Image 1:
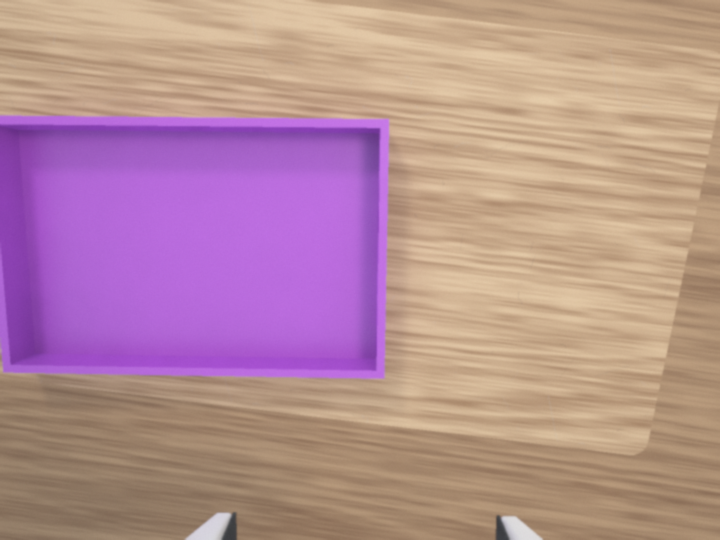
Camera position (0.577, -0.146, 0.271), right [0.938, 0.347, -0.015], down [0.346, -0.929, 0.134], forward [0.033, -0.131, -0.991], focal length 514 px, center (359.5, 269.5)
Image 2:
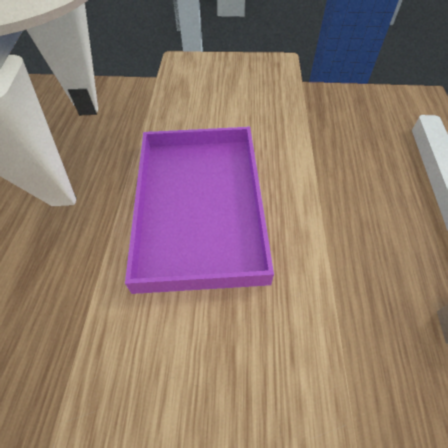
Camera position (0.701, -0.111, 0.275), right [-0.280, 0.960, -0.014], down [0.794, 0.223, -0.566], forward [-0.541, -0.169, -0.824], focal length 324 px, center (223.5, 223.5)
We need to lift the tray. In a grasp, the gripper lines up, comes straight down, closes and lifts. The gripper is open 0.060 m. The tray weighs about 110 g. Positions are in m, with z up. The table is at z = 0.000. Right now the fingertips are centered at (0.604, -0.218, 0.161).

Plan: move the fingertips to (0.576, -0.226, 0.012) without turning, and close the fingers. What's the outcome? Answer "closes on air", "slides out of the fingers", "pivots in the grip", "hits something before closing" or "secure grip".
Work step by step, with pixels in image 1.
Open fingertips: (253, 344) and (369, 345)
Their height above the table: 0.012 m
Way in: a finger hits the tray at (376, 358).
Answer: hits something before closing

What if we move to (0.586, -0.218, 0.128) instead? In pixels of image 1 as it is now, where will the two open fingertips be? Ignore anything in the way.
(208, 441) and (411, 443)
